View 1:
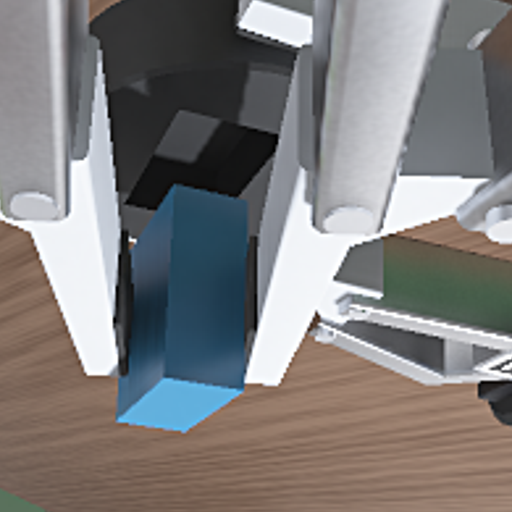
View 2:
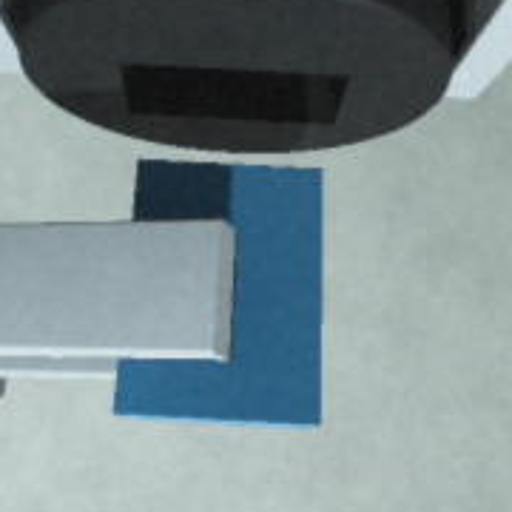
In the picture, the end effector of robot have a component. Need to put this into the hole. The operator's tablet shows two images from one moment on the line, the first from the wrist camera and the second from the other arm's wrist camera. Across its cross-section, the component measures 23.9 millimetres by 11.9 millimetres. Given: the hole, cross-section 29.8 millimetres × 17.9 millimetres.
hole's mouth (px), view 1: x=199, y=173
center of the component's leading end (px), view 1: x=184, y=227
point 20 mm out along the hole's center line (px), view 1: x=195, y=280
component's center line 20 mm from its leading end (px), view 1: x=178, y=341
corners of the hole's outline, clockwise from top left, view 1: x=179, y=109, x=288, y=136, x=215, y=223, x=123, y=204
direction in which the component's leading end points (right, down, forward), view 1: [0.06, -0.93, 0.37]
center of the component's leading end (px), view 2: x=229, y=176
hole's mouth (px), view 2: x=233, y=96
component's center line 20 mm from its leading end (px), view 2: x=221, y=331
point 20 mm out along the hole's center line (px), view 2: x=225, y=240
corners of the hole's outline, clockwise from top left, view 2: x=118, y=63, x=350, y=75, x=333, y=125, x=129, y=113
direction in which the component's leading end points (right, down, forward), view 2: [0.05, -0.90, 0.43]
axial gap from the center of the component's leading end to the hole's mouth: 10.8 mm
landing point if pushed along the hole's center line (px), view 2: x=233, y=102
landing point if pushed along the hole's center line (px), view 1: x=187, y=170
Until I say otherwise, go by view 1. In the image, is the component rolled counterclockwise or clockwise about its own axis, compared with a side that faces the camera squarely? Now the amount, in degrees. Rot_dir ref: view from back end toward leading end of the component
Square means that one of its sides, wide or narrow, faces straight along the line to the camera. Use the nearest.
19 degrees clockwise
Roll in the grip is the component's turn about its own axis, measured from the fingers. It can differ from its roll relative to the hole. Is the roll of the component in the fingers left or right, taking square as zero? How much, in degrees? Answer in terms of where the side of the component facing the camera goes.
19 degrees right
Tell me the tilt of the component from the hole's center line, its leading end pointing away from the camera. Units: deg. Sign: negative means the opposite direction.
0
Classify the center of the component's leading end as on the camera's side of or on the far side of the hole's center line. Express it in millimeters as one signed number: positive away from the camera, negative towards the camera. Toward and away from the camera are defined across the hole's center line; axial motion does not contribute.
-0.6
